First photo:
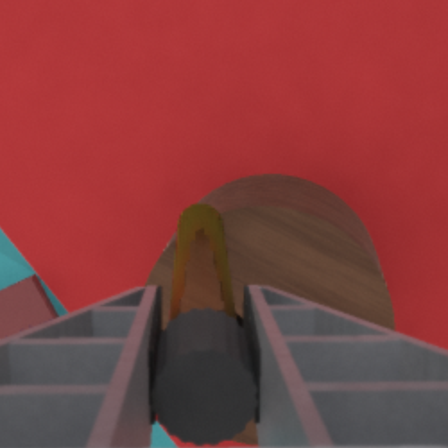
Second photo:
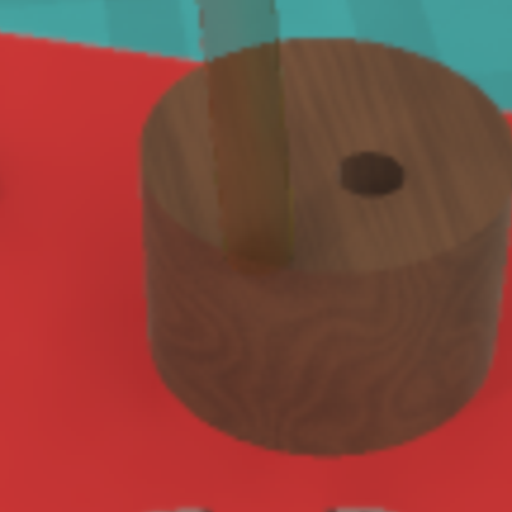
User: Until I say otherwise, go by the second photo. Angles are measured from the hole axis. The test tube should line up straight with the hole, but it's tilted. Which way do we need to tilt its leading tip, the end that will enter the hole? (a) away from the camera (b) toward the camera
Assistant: a
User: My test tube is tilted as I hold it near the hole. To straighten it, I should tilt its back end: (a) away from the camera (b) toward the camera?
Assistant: b
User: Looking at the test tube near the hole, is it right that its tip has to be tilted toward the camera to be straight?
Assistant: No
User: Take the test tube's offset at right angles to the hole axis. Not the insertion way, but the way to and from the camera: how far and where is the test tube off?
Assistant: 21 mm too close to the camera
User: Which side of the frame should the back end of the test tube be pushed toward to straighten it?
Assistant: Right
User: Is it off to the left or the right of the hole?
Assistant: left
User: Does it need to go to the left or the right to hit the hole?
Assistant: right
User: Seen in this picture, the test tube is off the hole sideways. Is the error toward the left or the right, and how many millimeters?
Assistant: Toward the left, 16 mm
